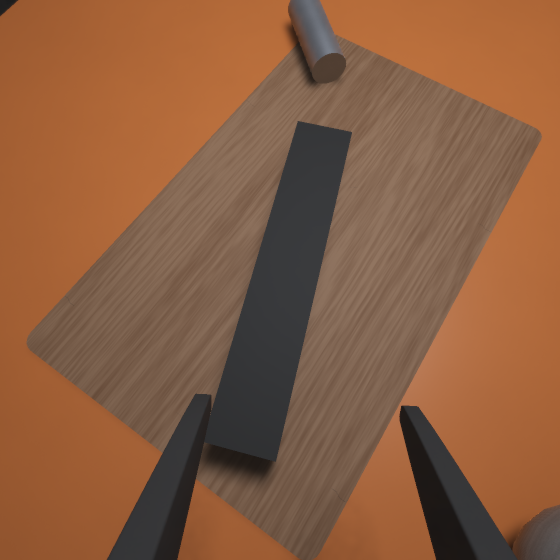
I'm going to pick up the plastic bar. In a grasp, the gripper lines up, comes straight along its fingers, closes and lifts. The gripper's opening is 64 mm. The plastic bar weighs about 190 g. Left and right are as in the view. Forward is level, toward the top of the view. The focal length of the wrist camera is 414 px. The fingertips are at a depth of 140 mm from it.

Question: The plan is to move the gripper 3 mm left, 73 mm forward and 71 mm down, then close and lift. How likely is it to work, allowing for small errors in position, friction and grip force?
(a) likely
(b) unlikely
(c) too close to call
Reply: b

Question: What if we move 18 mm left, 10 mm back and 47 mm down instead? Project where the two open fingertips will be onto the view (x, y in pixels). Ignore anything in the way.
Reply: (184, 436) and (330, 444)
